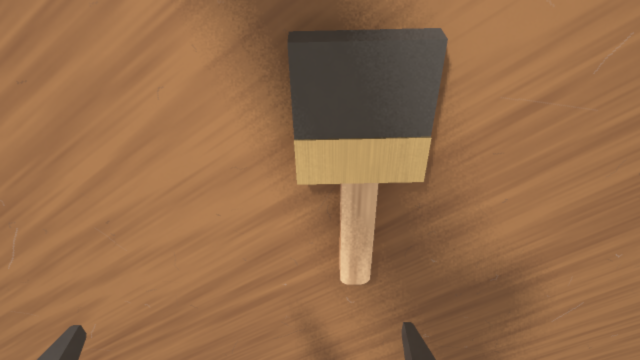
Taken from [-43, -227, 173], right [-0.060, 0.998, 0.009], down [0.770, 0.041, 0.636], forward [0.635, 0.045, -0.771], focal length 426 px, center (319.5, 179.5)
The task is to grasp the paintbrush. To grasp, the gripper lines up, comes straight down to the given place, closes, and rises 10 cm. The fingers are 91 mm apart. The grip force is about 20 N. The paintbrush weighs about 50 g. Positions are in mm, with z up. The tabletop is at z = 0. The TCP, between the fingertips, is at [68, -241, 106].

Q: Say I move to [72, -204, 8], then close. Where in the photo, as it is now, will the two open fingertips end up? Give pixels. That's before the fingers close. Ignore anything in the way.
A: [253, 147] and [446, 146]

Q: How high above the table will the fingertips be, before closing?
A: 8 mm

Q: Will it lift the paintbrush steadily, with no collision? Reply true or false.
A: true

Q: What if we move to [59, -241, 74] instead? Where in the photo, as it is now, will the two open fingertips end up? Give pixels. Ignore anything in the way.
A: [116, 226] and [392, 224]

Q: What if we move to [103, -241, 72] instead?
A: [145, 300] and [372, 298]
